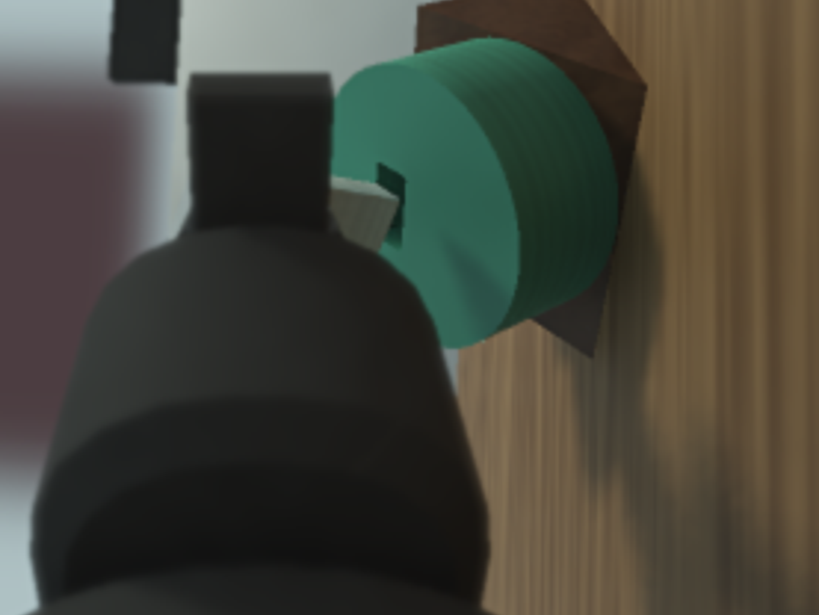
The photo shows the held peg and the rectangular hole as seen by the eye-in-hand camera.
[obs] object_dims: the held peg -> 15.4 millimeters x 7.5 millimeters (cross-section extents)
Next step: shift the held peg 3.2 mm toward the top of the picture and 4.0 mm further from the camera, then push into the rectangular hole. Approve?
No. Swing the held peg's tail end 20° toward the bottom of the picture and 14° further from the camera, pivoting on its tip. Then make that move, and slide it straight in.
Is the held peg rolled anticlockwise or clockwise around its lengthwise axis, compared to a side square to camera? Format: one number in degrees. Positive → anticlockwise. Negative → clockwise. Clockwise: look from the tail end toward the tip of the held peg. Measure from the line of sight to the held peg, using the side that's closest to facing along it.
-20
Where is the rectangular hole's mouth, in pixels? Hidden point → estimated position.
[389, 206]
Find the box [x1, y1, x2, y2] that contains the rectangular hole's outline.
[373, 160, 406, 252]
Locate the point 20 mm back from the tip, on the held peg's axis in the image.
[290, 218]
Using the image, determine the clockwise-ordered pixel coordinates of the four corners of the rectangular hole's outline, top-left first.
[377, 160], [406, 177], [401, 252], [373, 233]
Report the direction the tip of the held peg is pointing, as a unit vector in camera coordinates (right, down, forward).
[0.79, 0.12, 0.60]
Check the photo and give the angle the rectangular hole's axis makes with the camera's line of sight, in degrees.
55
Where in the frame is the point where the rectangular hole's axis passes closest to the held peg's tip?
[357, 217]
